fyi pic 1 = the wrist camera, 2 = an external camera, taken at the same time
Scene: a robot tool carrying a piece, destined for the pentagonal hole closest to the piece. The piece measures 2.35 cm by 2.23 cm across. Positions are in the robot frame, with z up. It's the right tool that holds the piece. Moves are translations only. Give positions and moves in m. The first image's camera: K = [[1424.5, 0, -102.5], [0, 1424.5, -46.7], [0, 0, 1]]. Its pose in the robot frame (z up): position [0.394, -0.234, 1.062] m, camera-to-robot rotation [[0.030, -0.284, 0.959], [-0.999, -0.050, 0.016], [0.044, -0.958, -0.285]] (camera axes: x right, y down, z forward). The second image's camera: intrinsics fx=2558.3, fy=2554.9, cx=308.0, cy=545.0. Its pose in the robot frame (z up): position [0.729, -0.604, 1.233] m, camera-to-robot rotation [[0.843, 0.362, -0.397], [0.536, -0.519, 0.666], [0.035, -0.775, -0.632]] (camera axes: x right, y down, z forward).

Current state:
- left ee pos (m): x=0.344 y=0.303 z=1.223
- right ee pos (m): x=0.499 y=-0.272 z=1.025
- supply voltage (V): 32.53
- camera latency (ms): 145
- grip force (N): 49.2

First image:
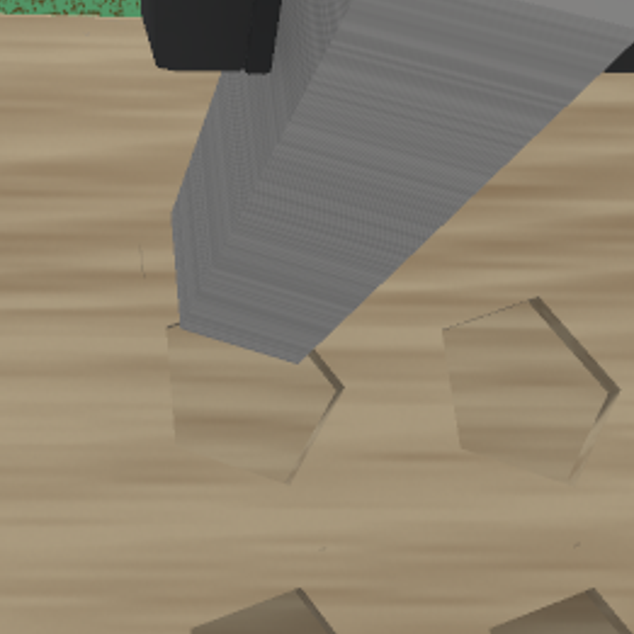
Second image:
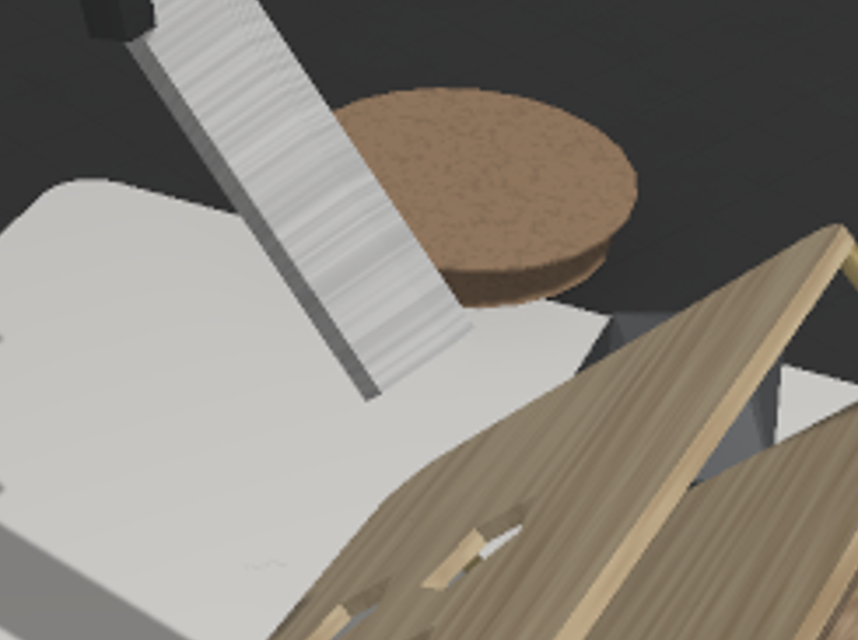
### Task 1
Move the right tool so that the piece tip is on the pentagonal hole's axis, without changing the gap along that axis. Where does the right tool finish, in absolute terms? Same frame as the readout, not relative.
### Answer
x=0.493 y=-0.280 z=1.018
